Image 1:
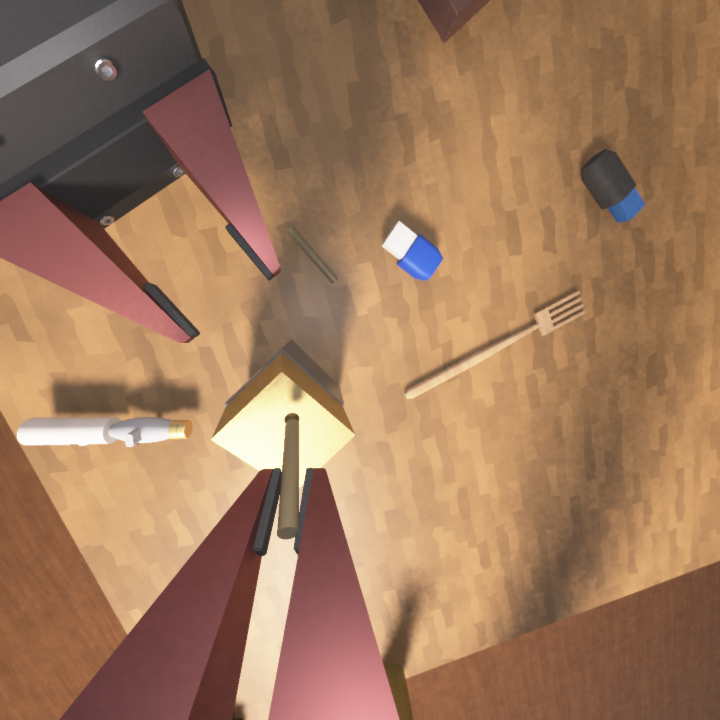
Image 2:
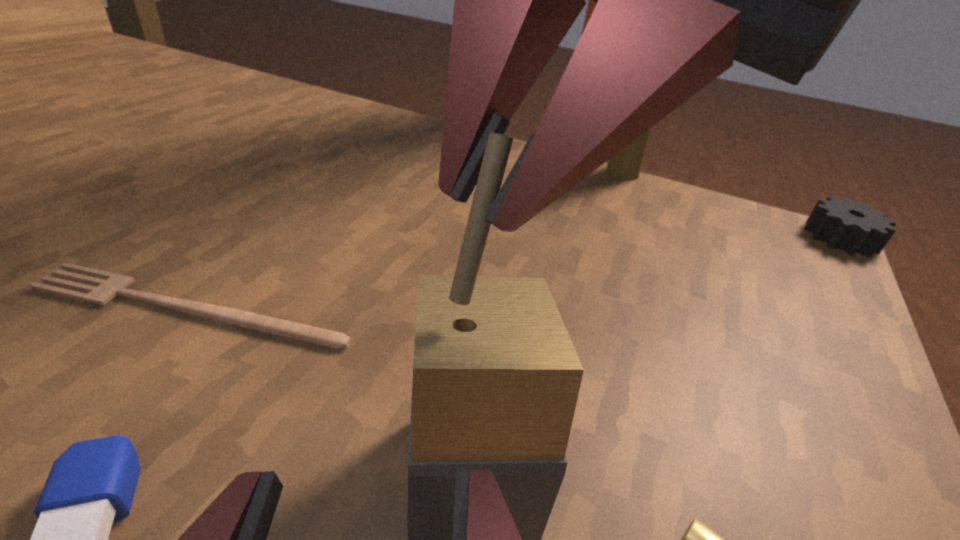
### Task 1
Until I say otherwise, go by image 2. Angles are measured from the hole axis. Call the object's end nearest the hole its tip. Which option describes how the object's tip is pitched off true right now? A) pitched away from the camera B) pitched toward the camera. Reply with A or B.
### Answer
B
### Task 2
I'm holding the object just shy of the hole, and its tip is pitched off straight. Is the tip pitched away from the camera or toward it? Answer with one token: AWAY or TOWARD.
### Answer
TOWARD
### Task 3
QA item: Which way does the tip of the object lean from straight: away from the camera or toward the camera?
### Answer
The tip leans 7° toward the camera.
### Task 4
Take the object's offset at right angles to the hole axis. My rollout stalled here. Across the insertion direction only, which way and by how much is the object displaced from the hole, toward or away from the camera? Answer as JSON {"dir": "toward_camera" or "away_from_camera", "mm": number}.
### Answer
{"dir": "toward_camera", "mm": 2.1}
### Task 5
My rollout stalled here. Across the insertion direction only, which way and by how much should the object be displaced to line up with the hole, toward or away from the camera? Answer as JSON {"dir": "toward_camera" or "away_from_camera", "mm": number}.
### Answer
{"dir": "away_from_camera", "mm": 2.1}
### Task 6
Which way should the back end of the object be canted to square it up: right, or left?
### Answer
It should be canted left.
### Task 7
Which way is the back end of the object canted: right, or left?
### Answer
It's canted right.
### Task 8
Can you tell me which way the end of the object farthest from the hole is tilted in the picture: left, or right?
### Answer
Right
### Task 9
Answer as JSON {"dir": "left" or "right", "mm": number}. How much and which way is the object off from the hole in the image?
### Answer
{"dir": "left", "mm": 1.8}
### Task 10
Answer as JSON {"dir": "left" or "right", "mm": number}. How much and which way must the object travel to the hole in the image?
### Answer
{"dir": "right", "mm": 1.8}
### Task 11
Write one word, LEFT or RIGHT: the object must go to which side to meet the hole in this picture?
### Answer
RIGHT
